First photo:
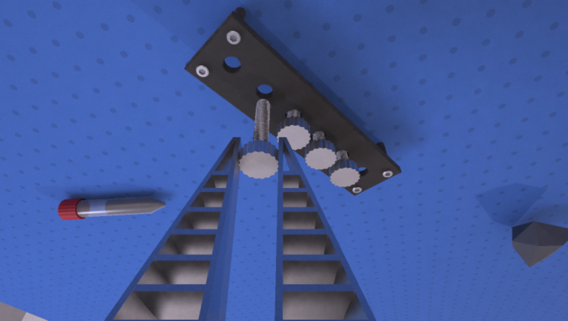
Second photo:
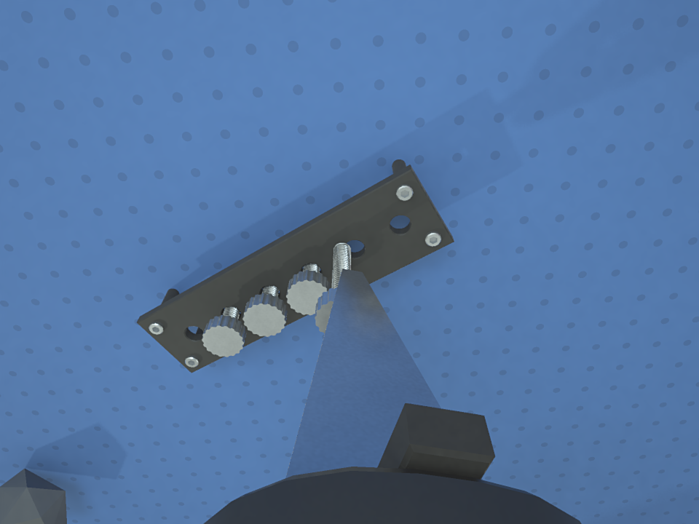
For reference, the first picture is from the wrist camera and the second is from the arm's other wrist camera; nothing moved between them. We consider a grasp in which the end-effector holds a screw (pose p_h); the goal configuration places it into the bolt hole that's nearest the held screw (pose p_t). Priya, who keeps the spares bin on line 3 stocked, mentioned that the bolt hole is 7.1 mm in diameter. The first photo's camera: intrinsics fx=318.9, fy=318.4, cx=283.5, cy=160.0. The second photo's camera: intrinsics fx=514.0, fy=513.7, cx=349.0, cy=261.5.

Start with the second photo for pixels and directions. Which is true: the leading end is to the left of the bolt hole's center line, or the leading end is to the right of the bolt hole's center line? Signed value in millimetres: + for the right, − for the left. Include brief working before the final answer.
Leading end at (342, 249), bolt hole at (354, 249)
Gap along the axis ≈ 2.7 mm
Pushed straight in, it lands at (342, 245)
Its miss has a component of 12.3 px to the left
Scale that way ≈ 2.94 px/mm
Offset = 12.3 / 2.94 = 4.2 mm
Answer: -4.2

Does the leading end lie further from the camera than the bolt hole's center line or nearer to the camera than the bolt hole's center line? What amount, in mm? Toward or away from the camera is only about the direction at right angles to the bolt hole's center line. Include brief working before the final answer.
The second photo: leading end at (342, 249), bolt hole at (354, 249)
The first photo: leading end at (263, 104), bolt hole at (264, 92)
Let g be the gap along the axis, d the offset away from the second photo's camera, and s the offset to the right in the second photo
s ≈ -4.2 mm
In the second photo it looks 0.0 mm out along the axis: 0.52 g + 0.85 d + 0.02 s = 0.0
In the first photo it looks 5.2 mm out along the axis: 0.57 g - 0.29 d - 0.77 s = 5.2
Solving: g = 2.7 mm, d = -1.5 mm
Answer: nearer, 1.5 mm
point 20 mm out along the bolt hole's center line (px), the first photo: (261, 122)
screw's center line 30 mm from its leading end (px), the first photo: (259, 153)
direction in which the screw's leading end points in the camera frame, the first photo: [0.00, -0.72, 0.69]
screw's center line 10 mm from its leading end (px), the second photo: (341, 266)
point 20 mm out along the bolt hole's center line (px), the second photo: (355, 283)
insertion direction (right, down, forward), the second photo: [0.00, -0.54, 0.84]
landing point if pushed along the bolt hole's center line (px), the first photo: (263, 100)
